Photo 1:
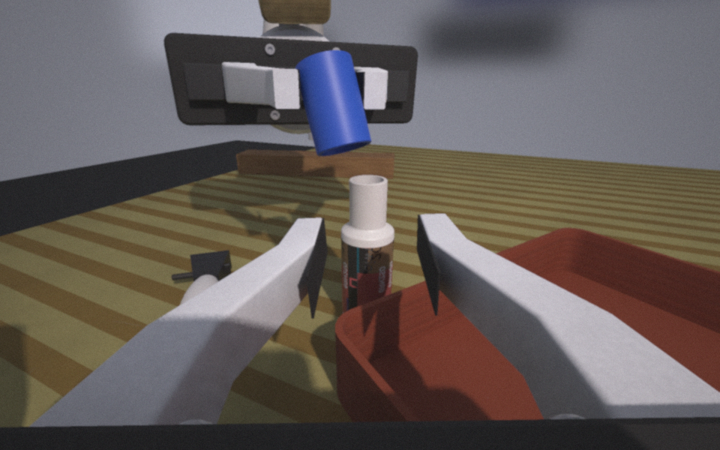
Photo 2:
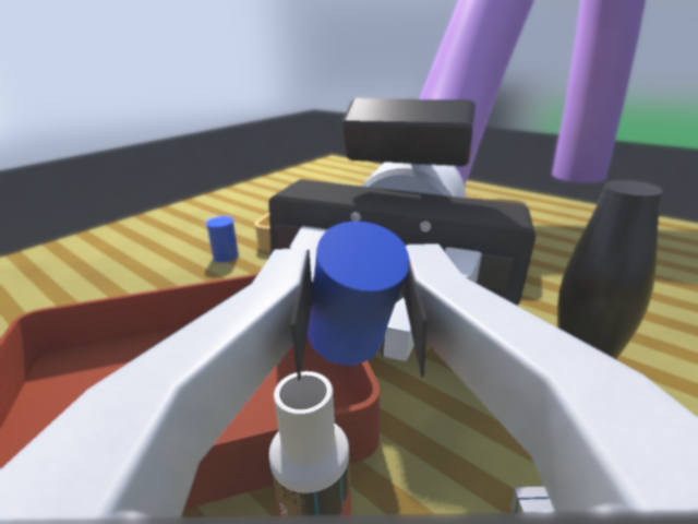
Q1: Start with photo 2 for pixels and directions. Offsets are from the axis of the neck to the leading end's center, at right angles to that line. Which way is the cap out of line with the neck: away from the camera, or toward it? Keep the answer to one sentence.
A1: It is out of line away from the camera.
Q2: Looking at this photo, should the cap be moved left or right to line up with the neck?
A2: It should be moved left.
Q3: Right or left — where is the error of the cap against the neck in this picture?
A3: Right
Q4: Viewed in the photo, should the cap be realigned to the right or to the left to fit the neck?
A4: Left
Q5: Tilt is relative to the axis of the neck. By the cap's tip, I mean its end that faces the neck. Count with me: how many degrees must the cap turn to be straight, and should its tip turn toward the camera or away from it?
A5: 20 degrees, toward the camera.
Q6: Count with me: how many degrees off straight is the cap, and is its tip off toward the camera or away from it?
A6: 20 degrees, away from the camera.
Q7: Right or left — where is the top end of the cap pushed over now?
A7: It is pushed over to the right.
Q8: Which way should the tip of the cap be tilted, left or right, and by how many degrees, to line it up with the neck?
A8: Right, 7 degrees
